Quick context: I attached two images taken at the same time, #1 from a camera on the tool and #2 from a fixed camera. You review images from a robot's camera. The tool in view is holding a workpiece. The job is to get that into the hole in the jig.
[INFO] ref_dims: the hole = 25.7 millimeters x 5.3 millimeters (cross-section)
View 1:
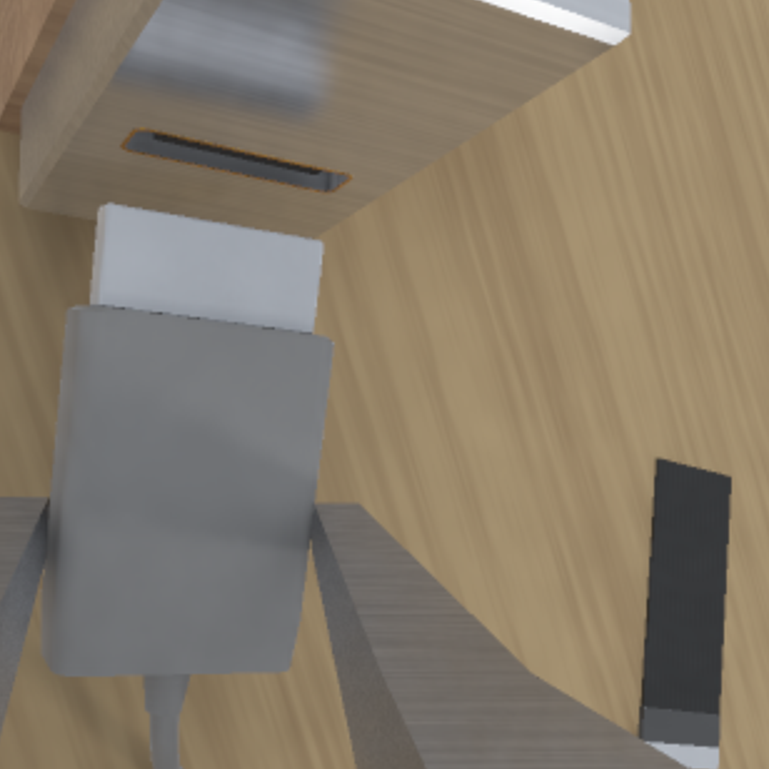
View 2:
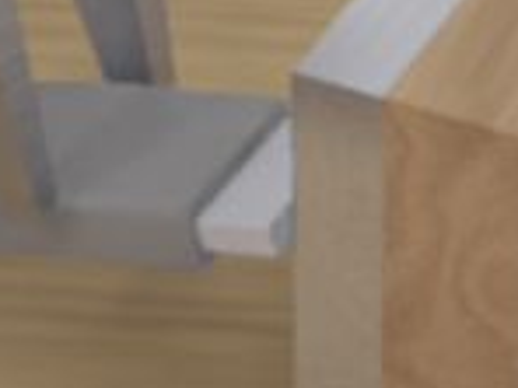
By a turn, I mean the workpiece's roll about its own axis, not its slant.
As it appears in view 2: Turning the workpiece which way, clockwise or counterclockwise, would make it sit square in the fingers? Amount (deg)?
18° clockwise
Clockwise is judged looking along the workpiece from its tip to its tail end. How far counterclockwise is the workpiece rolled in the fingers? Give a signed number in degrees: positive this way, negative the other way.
18
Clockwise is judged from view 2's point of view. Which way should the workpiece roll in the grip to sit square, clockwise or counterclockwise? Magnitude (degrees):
18° clockwise
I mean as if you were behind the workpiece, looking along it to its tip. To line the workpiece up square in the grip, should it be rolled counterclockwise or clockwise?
counterclockwise
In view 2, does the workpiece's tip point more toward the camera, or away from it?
toward
